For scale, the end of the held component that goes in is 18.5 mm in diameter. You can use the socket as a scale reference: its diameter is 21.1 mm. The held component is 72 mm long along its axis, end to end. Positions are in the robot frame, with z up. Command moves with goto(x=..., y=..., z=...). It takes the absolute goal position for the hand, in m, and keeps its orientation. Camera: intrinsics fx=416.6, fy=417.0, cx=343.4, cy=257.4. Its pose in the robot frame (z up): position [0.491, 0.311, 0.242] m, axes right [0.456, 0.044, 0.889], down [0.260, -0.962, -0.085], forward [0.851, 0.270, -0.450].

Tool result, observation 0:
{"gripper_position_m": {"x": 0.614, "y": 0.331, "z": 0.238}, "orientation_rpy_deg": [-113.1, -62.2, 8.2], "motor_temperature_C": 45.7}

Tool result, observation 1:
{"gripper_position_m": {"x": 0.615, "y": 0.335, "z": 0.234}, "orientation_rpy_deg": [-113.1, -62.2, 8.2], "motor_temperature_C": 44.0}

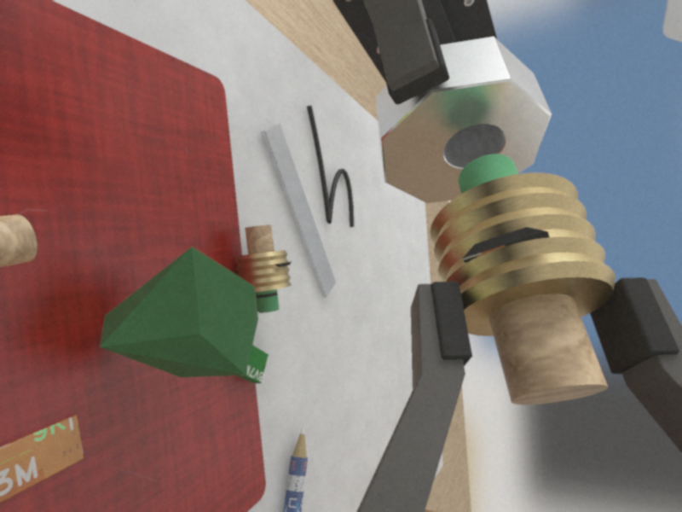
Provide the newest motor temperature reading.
44.0 C
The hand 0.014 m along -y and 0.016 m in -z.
goto(x=0.615, y=0.321, z=0.218)
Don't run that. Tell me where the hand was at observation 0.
{"x": 0.614, "y": 0.331, "z": 0.238}
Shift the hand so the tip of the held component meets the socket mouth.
goto(x=0.620, y=0.348, z=0.230)
